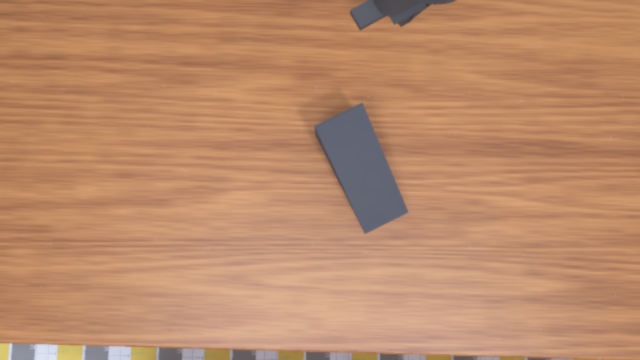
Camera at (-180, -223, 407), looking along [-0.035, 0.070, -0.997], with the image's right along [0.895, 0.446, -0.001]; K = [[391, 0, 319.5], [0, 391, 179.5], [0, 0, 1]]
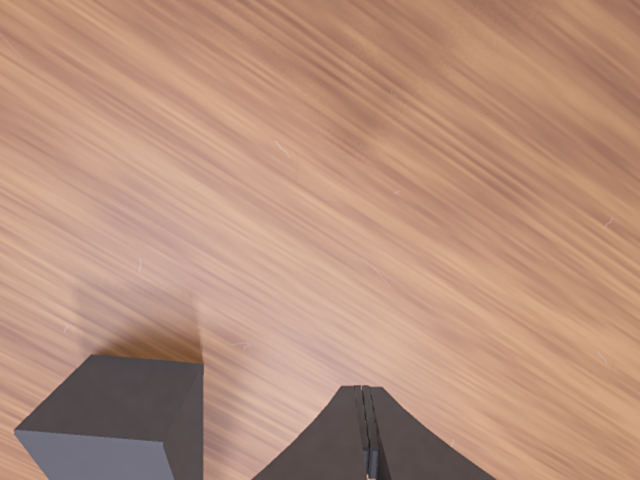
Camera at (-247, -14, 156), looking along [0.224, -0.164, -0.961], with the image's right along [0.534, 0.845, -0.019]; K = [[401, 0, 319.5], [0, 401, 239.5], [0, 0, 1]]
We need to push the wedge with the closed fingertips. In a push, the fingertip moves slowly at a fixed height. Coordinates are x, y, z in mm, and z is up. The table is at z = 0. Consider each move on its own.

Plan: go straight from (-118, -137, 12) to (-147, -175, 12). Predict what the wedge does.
It slides, and turns clockwise by about 30° (seen from above).

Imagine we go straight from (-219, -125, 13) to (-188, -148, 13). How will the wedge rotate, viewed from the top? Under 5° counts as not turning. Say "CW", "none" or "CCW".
none

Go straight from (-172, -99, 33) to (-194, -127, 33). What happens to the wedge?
It slides, and turns counterclockwise by about 15° (seen from above).

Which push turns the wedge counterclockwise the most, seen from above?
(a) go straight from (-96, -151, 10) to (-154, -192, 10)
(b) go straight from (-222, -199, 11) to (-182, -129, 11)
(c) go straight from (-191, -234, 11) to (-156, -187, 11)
(c)

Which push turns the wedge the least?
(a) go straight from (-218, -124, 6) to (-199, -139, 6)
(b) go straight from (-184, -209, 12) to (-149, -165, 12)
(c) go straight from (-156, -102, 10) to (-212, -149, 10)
(a)

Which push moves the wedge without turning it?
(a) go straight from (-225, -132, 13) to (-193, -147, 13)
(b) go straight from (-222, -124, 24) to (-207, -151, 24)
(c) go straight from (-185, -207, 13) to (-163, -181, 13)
(a)
